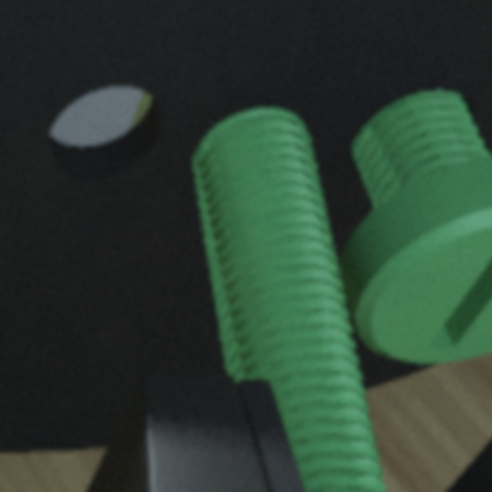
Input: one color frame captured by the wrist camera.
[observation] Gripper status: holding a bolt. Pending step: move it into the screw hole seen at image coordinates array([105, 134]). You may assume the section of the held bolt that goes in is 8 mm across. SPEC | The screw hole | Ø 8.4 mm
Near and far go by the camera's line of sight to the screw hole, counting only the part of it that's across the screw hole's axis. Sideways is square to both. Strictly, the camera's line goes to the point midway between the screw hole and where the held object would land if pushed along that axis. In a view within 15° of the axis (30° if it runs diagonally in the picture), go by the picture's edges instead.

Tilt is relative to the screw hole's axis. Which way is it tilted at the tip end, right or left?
right

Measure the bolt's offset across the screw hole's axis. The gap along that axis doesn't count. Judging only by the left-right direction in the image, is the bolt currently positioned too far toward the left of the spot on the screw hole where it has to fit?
No

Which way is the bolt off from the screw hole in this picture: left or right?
right

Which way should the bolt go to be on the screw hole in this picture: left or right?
left
